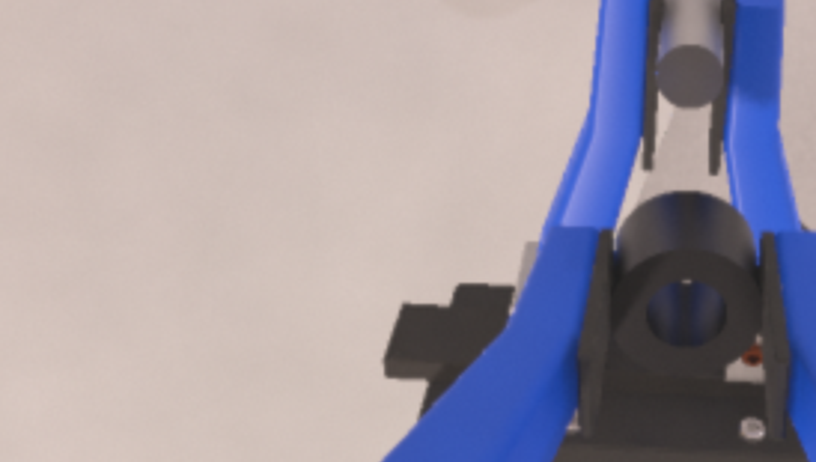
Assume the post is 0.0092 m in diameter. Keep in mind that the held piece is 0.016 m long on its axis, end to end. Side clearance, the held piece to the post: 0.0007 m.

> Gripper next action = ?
Tilt the held piece's rear end 3° towards the camera, pivoting on its leading end. Shift the held piece 26.3 mm towards the camera. Then push it straight on.
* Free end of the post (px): x=690, y=77
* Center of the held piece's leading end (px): x=685, y=251
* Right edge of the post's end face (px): x=724, y=78
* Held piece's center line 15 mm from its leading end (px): x=686, y=310
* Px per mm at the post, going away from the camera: 7.1
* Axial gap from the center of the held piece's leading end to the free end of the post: 0.7 mm
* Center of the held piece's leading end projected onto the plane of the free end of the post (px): x=685, y=249
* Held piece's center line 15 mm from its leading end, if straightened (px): x=683, y=306
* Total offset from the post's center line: 26.3 mm
